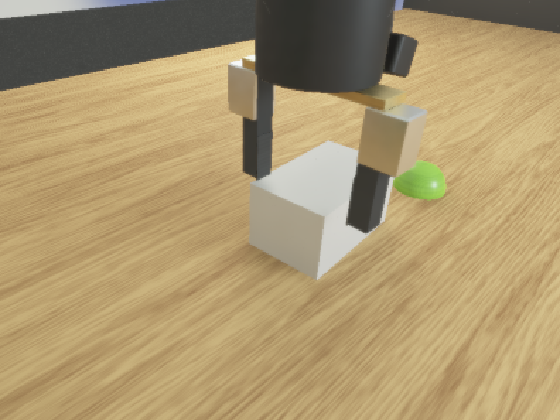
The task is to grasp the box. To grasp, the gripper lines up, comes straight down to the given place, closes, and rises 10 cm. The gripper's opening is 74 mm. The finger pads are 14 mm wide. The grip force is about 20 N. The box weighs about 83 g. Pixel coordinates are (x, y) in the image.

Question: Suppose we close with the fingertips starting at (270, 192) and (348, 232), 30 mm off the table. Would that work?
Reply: Yes.
